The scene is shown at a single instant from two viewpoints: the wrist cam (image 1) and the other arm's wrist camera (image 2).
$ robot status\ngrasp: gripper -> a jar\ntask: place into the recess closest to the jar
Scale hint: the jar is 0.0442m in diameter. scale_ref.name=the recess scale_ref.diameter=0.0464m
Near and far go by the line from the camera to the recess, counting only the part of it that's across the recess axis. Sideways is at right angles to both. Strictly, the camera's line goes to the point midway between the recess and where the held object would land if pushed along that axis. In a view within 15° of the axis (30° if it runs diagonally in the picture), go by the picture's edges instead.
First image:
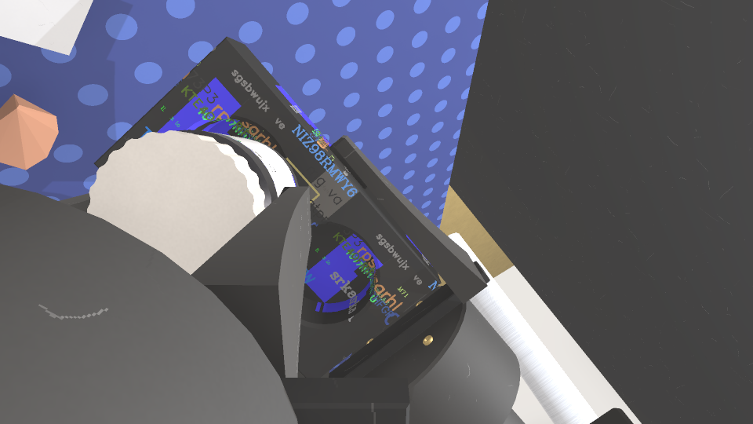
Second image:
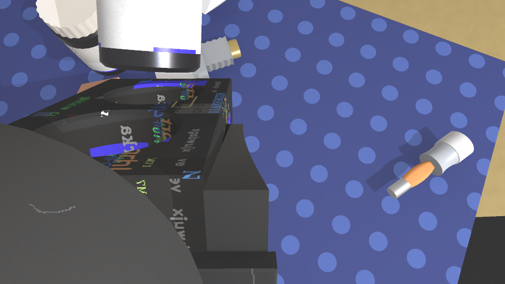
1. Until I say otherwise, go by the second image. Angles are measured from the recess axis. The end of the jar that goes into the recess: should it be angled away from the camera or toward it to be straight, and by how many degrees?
Away from the camera, 4°
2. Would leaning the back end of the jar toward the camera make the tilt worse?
No
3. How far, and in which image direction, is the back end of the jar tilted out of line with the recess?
6° to the right
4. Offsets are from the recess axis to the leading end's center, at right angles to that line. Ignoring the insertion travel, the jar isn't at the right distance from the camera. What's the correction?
Move it farther from the camera.
